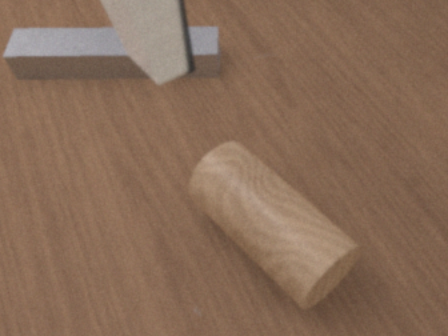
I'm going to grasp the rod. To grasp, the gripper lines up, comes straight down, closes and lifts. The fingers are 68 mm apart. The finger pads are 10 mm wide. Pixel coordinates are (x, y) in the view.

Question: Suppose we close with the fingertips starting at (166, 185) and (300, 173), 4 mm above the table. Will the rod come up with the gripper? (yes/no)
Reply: no
